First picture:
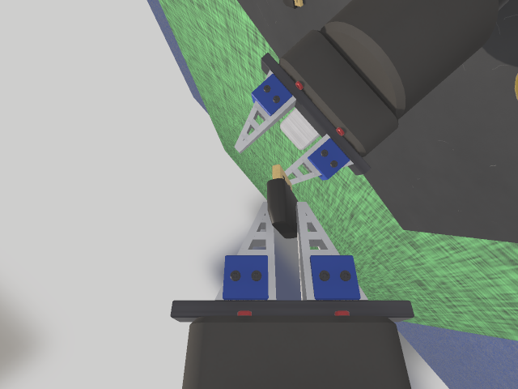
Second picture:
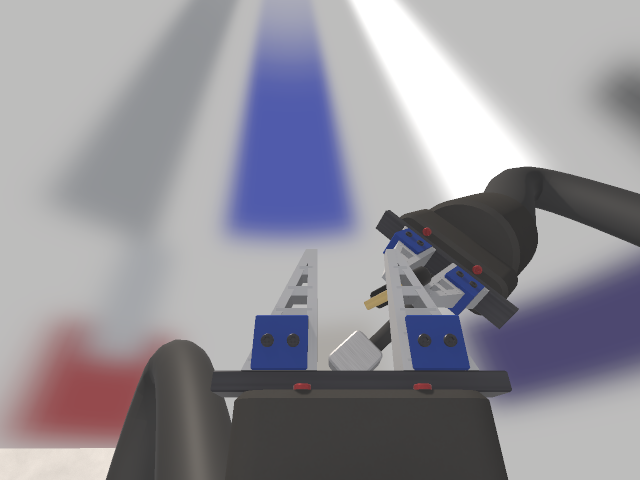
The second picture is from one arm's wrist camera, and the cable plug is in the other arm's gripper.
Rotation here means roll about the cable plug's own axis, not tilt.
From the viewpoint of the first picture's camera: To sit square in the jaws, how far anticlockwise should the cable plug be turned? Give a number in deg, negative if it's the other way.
-23
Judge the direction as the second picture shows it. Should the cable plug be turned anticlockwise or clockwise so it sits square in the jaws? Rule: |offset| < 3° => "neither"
anticlockwise
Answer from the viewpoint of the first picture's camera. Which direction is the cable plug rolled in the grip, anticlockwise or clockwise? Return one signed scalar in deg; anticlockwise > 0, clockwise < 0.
23
